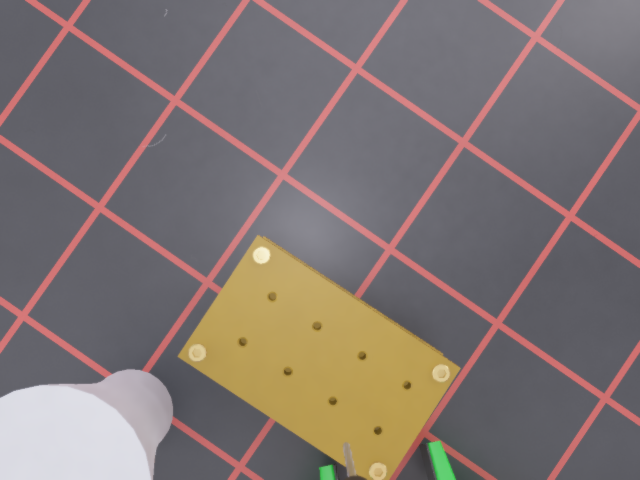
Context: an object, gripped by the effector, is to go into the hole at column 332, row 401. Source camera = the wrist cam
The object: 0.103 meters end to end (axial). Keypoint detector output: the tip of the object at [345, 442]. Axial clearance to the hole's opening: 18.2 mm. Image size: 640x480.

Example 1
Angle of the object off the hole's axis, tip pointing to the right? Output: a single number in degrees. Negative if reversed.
0

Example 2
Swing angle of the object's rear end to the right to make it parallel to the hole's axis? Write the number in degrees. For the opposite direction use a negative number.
0

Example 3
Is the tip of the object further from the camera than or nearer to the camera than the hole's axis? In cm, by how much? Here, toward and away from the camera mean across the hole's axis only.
0.9 cm further

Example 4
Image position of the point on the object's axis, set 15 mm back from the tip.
[348, 458]

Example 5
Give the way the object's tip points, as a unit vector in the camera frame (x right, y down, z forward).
[-0.02, 0.03, 1.00]

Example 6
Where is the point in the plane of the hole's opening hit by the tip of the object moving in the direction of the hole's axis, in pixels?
[342, 425]
